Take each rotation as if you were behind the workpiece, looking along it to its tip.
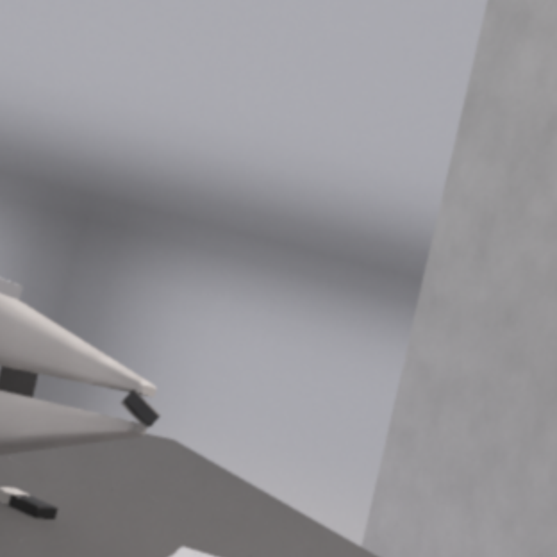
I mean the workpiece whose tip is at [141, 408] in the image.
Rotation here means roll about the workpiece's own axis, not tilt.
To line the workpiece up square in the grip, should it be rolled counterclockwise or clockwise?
Clockwise
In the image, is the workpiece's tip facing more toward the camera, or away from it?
Toward
